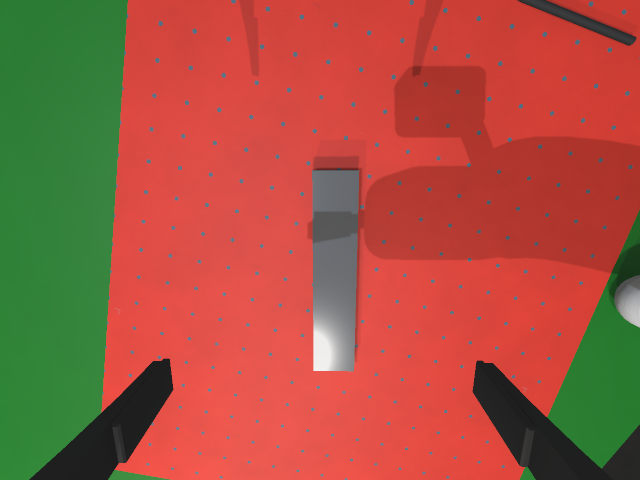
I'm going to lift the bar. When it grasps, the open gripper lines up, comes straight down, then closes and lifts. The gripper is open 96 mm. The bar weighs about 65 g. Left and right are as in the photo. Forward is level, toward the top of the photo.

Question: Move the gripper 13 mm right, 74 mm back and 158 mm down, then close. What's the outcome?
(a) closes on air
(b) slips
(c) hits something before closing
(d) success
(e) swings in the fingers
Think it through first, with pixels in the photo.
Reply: Open fingertips: (280, 332) and (396, 333)
Their height above the table: 5 mm
Way in: clear.
The fingers overlap it by 8 mm from their tips.
Width at the pads: 33 mm
Once gripped, the pads press on it head-on.
Weight: about 65 g
Center of mass: (334, 275), 51 mm horizontally from the middle of where it's gripped
The pads can hold that.
Answer: d
